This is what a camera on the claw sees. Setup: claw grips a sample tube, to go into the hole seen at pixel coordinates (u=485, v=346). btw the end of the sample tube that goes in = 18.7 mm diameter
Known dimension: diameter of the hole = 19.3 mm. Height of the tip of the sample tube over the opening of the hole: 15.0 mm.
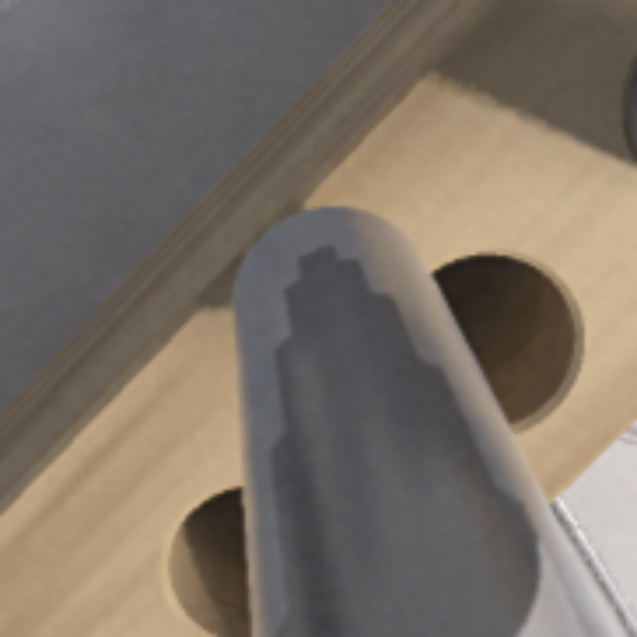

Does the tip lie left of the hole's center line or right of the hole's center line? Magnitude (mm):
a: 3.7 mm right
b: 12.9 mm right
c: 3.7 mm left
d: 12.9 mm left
d
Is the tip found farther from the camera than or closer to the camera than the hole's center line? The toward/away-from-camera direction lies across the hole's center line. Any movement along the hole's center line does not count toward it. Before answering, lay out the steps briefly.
Tip at (332, 302), hole at (485, 346)
Gap along the axis ≈ 15.0 mm
Pushed straight in, it lands at (325, 261)
Its miss has a component of 131.2 px closer to the camera
Scale that way ≈ 9.33 px/mm
Offset = 131.2 / 9.33 = 14.1 mm
So: Closer
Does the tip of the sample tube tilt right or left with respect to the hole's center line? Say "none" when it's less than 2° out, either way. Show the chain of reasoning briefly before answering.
Tip at (332, 302)
50 mm back along its center line: (390, 513)
If it were straight, that would be at (370, 513)
The difference has a component of 18.8 px right
At about 15.51 px/mm, that's 18.8 / 15.51 = 1.2 mm
Its rear end leans asin(1.2 / 50) = 1° that way, so its tip points left
So: none
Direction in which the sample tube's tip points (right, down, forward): [-0.05, -0.22, 0.98]
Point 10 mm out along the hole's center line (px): (499, 376)
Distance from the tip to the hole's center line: 19.1 mm
